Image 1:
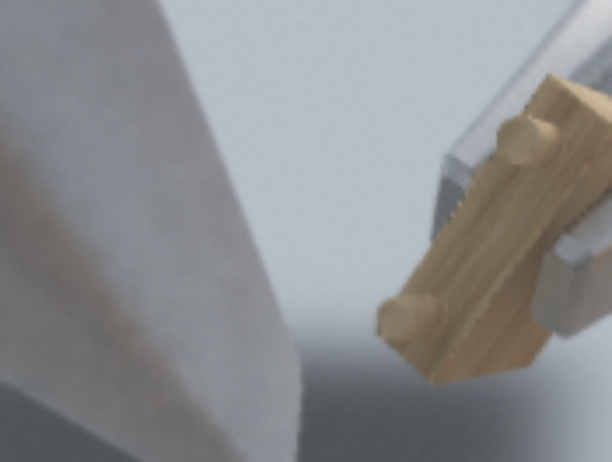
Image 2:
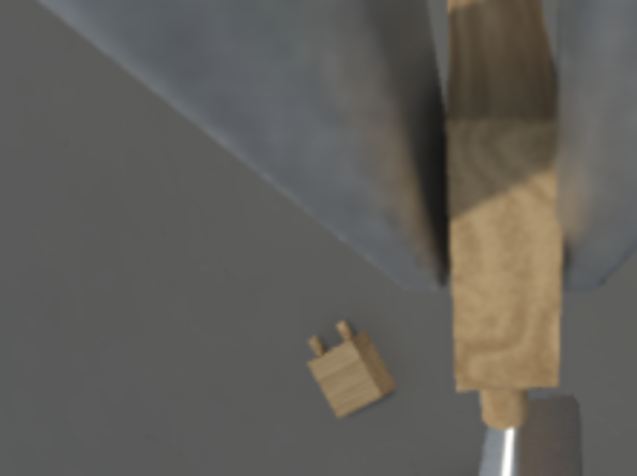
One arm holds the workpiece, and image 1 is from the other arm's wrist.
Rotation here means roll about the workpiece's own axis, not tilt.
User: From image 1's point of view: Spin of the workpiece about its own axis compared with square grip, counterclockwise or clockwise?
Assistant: clockwise
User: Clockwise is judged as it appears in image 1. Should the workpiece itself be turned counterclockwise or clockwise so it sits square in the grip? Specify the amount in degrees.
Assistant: 4° counterclockwise
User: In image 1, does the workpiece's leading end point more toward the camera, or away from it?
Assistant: toward
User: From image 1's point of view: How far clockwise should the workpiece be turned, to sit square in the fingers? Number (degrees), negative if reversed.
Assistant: -4
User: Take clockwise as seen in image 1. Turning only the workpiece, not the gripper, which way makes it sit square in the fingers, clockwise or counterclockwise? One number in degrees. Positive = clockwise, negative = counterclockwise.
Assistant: -4
